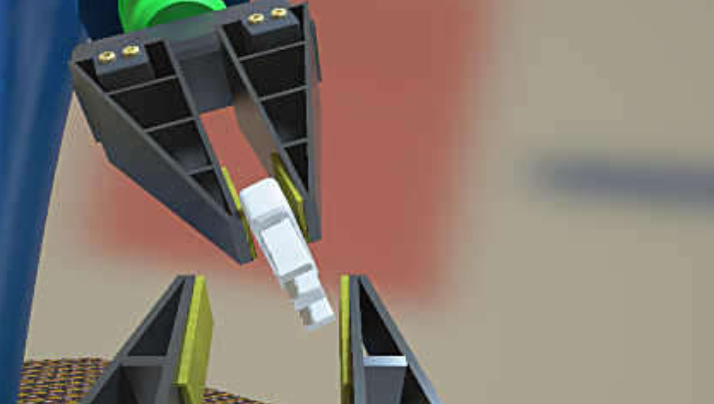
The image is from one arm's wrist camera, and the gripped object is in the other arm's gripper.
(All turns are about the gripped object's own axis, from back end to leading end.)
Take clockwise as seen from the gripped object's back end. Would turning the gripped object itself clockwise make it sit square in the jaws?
No

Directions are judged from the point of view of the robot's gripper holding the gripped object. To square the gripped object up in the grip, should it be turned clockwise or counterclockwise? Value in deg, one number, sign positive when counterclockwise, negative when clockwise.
+10.9
